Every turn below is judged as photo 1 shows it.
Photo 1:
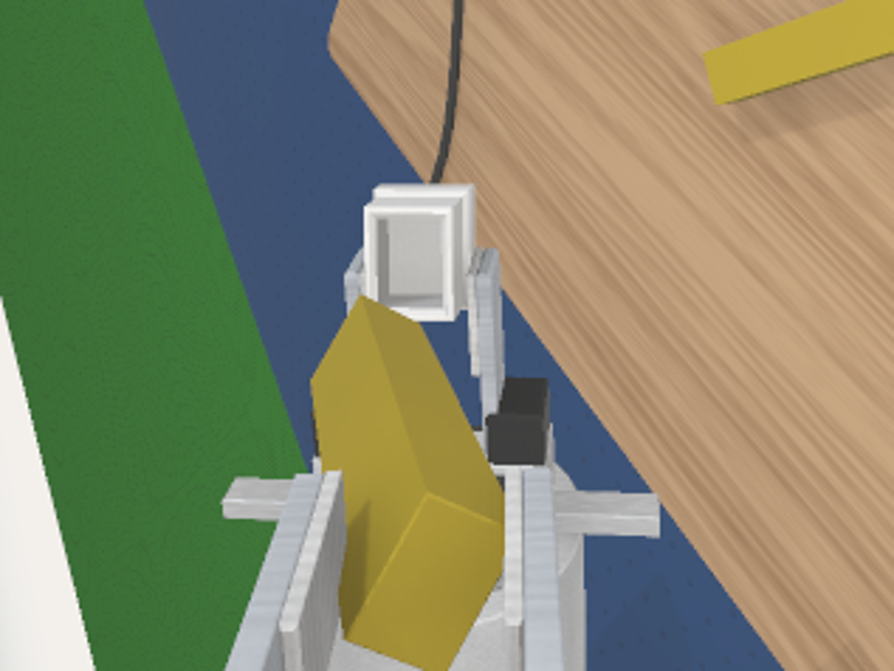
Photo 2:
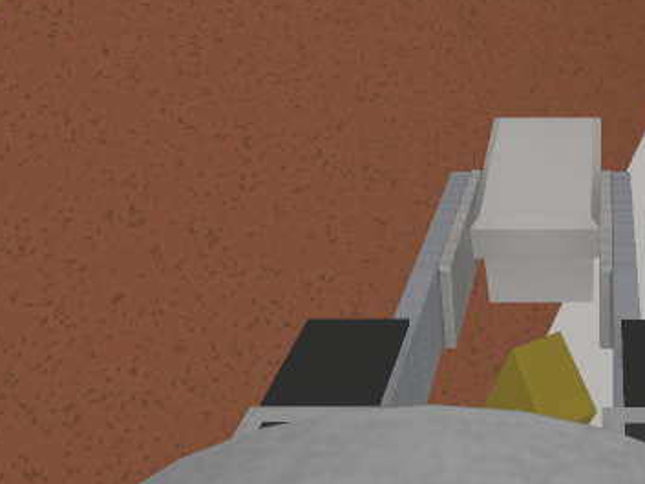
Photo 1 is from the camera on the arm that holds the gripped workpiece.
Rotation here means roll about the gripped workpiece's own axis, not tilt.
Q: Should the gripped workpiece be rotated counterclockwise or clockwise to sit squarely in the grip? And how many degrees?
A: 32° counterclockwise
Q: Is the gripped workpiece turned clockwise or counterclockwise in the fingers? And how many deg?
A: 32° clockwise
